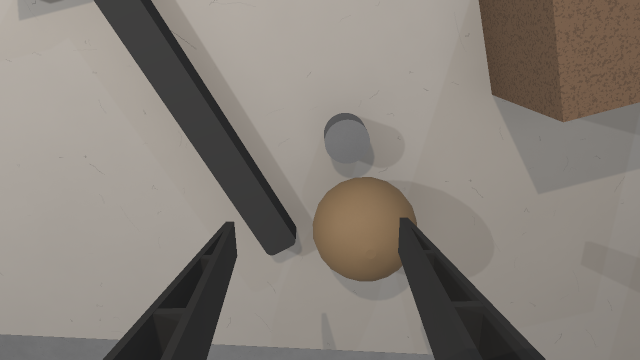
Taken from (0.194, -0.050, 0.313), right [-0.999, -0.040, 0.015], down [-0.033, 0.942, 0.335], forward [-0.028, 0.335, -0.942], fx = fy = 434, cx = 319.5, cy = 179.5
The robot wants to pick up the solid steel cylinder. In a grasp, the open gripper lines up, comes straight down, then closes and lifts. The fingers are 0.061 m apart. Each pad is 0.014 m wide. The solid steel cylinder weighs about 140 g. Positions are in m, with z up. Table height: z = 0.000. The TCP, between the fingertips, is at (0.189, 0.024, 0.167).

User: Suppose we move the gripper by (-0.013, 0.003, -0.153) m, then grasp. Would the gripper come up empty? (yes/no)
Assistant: no

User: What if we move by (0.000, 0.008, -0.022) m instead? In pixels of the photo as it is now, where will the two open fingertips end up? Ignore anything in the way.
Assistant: (244, 231) and (387, 228)
